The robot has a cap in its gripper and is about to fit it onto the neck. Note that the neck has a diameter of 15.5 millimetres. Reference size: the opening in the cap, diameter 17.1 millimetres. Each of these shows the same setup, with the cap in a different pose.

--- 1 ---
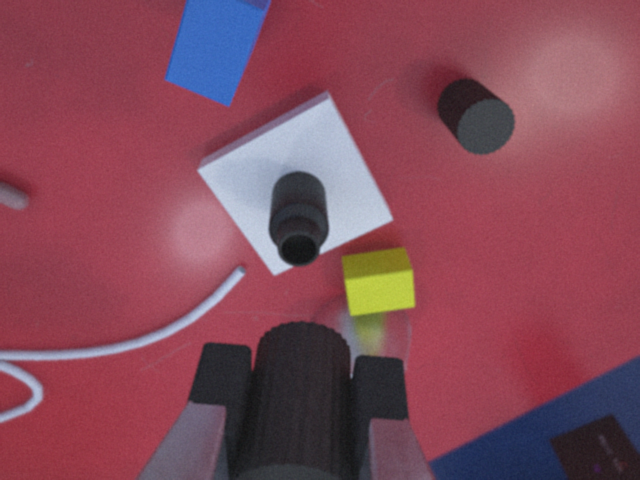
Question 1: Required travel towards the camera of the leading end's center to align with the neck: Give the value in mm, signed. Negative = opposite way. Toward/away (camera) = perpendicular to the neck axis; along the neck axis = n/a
-14.6

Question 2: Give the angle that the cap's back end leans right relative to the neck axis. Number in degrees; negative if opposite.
-5

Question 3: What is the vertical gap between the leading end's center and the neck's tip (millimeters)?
65.4 mm

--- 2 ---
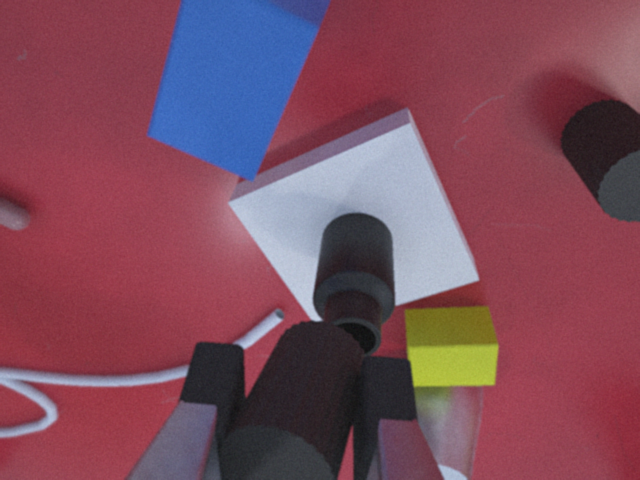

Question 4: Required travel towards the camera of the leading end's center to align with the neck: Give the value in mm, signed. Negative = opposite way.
-7.0

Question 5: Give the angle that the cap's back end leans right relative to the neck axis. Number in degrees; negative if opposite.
-10

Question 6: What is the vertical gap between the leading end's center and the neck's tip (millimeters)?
13.2 mm

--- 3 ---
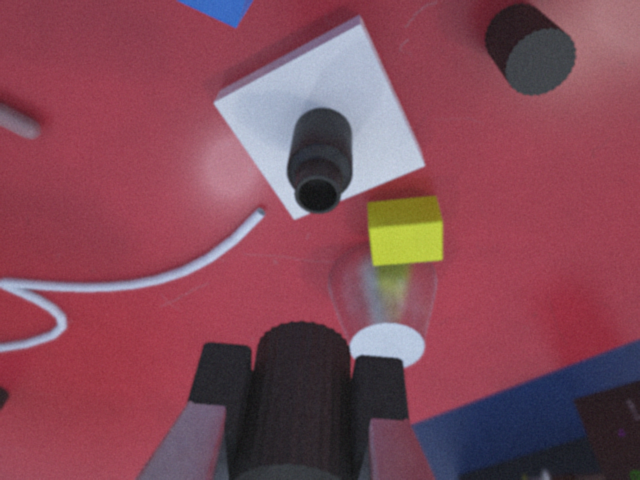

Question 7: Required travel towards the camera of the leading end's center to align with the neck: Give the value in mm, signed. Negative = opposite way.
0.4

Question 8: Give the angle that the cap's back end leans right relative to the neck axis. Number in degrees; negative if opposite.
0

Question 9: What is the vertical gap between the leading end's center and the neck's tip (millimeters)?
63.0 mm

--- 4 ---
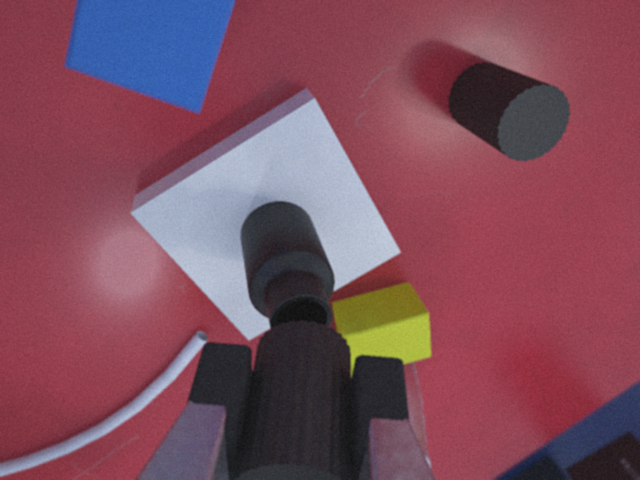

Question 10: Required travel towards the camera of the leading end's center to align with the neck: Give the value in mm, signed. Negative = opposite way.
1.1

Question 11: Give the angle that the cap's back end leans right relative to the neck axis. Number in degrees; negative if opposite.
-16

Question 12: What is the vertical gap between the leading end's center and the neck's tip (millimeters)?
9.1 mm

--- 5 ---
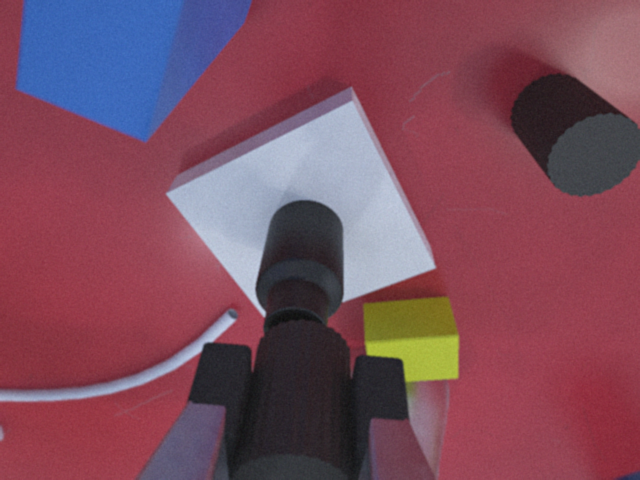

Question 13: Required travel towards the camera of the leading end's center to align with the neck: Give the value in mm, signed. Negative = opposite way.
-0.4

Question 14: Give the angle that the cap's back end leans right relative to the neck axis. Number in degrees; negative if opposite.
0

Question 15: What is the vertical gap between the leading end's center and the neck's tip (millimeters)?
6.9 mm

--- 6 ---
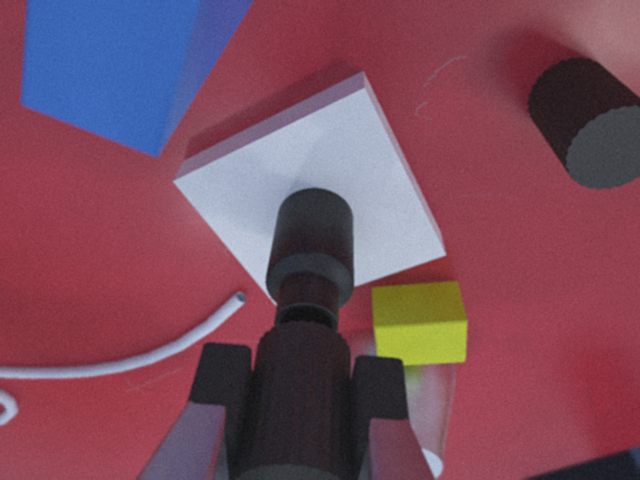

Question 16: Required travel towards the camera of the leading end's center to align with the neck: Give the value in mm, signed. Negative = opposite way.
0.0

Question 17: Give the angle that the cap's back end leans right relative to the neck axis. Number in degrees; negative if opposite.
0

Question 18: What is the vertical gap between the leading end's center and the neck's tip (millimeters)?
7.6 mm

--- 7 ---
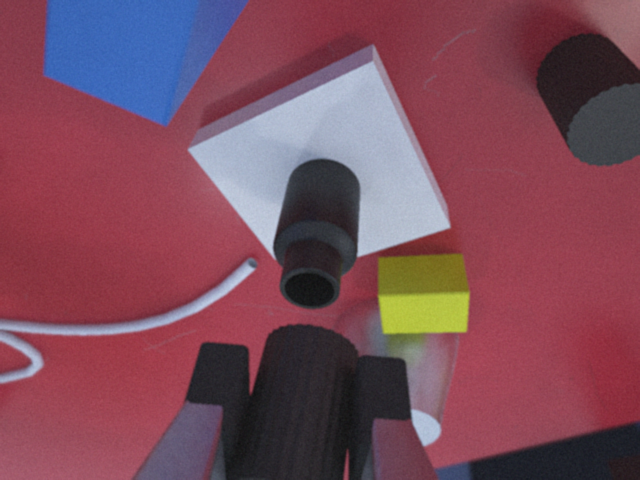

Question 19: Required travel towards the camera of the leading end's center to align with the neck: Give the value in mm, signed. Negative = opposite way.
-0.2

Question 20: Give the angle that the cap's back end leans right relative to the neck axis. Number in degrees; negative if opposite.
-4

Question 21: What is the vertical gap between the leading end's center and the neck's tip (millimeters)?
17.8 mm

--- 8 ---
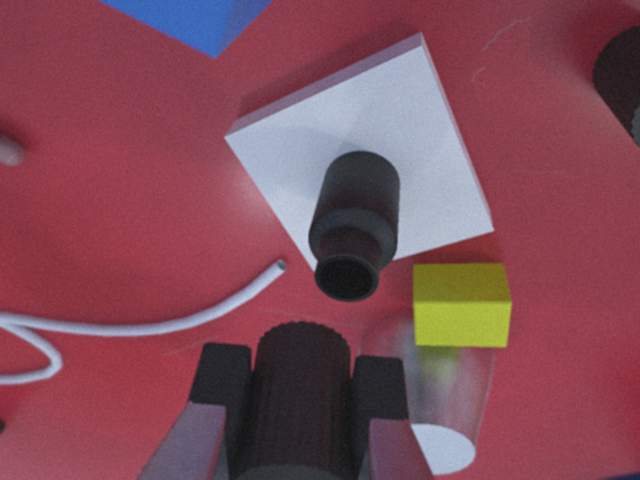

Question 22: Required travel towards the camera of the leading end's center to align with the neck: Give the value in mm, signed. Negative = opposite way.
10.3

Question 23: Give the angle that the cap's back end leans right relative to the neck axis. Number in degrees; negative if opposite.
6

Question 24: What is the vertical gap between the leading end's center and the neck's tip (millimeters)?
15.1 mm
